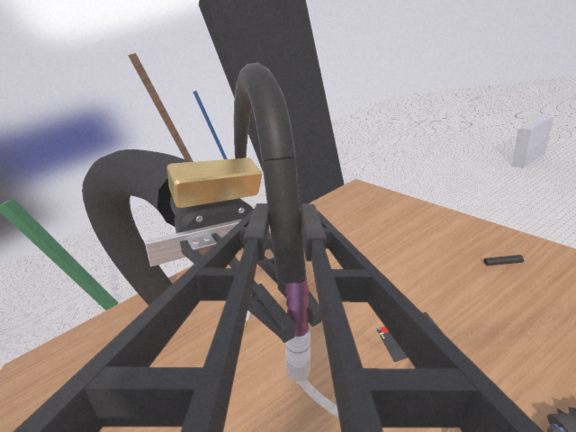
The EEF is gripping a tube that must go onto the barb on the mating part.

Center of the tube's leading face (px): (291, 275)
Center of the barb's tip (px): (297, 277)
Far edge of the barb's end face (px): (297, 272)
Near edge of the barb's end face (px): (297, 283)
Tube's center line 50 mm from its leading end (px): (279, 163)
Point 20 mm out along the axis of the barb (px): (296, 237)

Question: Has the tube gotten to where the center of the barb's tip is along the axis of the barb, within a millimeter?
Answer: Yes
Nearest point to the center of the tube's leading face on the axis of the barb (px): (297, 275)
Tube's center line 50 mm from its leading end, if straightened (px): (289, 163)
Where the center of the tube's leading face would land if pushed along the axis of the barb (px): (291, 277)

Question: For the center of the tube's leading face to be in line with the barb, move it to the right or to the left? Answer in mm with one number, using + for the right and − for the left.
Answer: 3

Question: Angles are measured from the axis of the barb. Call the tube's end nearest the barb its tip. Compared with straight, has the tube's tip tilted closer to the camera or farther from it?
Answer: Closer to the camera.

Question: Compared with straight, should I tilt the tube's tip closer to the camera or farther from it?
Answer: Farther from the camera.

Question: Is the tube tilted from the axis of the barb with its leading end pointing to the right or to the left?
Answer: Right

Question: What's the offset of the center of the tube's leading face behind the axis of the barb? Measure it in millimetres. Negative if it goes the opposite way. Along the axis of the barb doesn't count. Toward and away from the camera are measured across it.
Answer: 0
